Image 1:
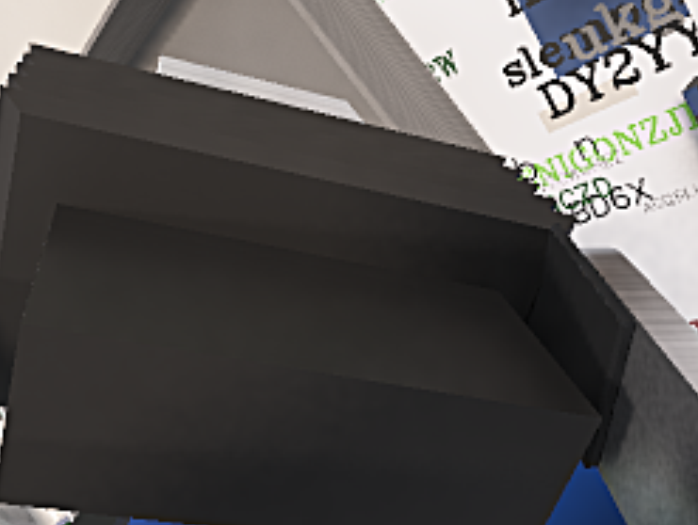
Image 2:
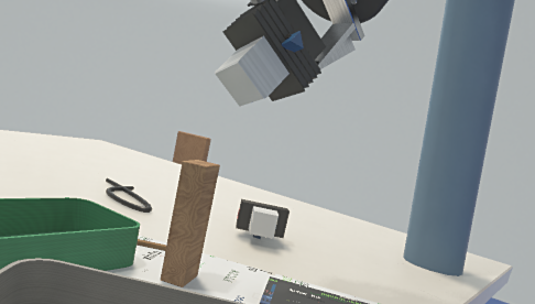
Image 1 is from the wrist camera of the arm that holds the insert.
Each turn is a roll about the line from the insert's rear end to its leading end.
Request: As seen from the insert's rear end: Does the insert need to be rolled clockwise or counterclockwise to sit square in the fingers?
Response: Counterclockwise
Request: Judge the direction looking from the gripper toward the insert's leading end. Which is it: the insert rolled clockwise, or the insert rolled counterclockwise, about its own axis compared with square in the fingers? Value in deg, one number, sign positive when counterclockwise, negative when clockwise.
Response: -16
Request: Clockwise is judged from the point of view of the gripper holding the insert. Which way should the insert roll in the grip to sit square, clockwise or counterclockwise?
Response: Counterclockwise
